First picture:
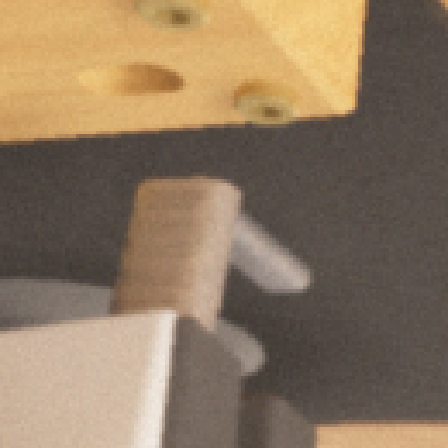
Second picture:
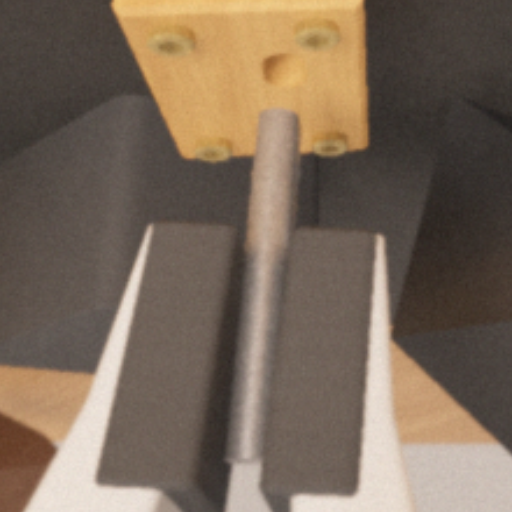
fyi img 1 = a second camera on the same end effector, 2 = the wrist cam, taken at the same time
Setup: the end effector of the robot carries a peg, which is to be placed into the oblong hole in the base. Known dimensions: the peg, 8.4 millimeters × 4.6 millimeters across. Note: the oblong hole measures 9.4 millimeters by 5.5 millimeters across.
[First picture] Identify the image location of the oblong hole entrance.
(131, 80)
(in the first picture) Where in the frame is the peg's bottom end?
(190, 191)
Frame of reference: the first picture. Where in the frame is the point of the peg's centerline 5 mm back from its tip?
(176, 252)
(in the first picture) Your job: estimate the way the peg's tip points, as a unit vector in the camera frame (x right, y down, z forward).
[0.14, -0.82, 0.55]
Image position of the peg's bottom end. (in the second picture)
(280, 122)
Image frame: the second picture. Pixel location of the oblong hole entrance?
(285, 71)
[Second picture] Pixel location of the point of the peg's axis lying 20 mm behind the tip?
(265, 305)
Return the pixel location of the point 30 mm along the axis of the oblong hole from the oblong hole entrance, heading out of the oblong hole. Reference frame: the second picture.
(281, 318)
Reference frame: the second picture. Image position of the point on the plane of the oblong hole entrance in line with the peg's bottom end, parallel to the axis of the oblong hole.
(281, 44)
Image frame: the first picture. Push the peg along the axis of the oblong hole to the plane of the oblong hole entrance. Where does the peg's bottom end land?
(208, 74)
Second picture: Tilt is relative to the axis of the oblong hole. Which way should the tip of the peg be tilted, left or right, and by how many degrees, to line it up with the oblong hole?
Left, 3.6 degrees
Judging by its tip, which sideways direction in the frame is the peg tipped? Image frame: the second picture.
Right
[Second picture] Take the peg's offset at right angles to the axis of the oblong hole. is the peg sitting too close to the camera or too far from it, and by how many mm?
too close to the camera, 7 mm
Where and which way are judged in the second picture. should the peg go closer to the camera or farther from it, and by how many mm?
farther from the camera, 7 mm
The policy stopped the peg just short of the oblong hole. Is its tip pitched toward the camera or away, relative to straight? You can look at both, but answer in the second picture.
Its tip is pitched toward the camera.
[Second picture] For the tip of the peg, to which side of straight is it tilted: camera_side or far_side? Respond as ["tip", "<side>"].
["tip", "camera_side"]
